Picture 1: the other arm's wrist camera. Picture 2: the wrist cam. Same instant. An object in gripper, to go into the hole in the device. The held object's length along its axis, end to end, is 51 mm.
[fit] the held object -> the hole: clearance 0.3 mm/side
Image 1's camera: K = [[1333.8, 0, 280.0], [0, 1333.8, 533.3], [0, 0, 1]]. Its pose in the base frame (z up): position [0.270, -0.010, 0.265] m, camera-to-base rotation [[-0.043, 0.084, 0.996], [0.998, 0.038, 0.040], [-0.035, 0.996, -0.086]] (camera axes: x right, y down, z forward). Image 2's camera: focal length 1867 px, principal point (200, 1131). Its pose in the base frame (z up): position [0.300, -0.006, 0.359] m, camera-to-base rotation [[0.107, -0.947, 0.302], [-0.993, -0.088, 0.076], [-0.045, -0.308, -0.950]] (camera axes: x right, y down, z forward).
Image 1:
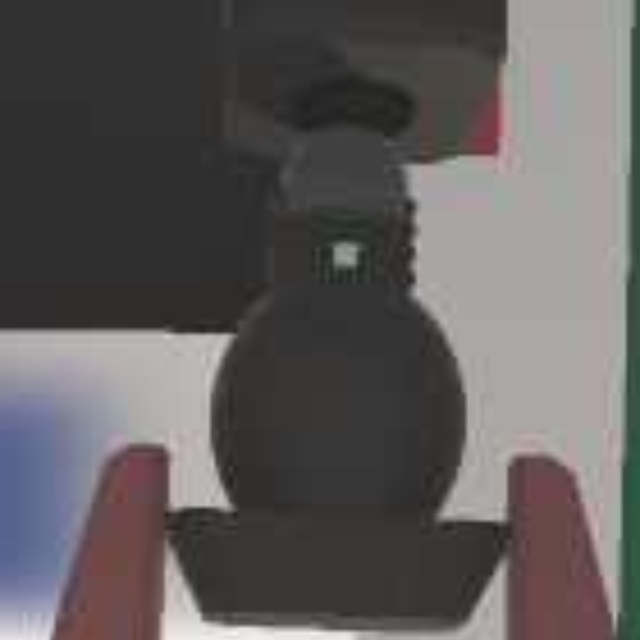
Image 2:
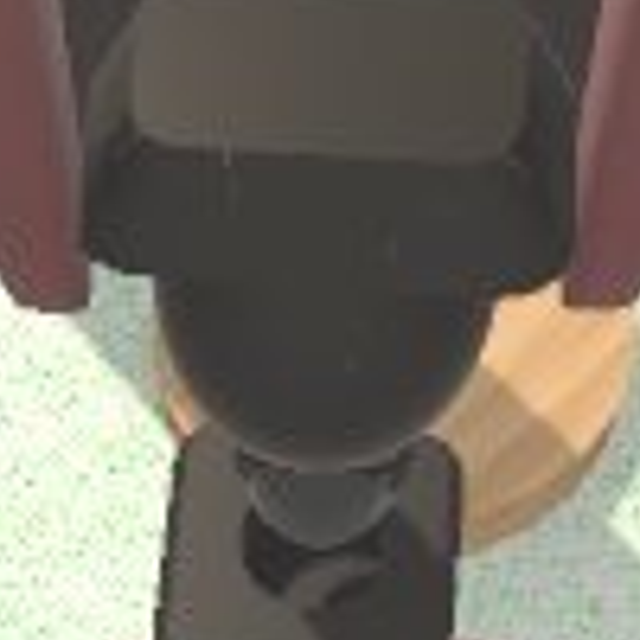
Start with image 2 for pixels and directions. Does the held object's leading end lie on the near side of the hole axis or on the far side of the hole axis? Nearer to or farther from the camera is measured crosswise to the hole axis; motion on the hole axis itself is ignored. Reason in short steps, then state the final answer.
Image 2: tip at (320, 497), hole at (314, 539)
Image 1: tip at (345, 148), hole at (351, 111)
Let g be the gap along the axis, d the offset away from image 2's camera, and s the offset to the right in image 2
s ≈ 0.5 mm
In image 2 it looks 3.8 mm out along the axis: 0.51 g + 0.86 d = 3.8
In image 1 it looks 3.8 mm out along the axis: 0.89 g + 0.46 d - 0.01 s = 3.8
Solving: g = 2.9 mm, d = 2.7 mm
Answer: Far side

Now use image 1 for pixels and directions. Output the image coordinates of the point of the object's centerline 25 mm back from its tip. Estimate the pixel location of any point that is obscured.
(339, 372)

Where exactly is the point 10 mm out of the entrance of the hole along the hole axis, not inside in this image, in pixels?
(349, 200)

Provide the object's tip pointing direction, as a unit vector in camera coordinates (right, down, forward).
[0.03, -0.99, 0.17]

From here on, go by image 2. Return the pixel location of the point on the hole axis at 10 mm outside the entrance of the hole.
(315, 479)

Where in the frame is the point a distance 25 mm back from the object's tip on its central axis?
(324, 321)

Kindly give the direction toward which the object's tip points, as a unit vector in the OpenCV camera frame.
[0.05, 0.23, 0.97]

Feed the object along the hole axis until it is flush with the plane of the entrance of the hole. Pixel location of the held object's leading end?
(320, 514)

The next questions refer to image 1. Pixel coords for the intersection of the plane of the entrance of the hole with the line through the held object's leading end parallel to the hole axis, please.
(346, 123)
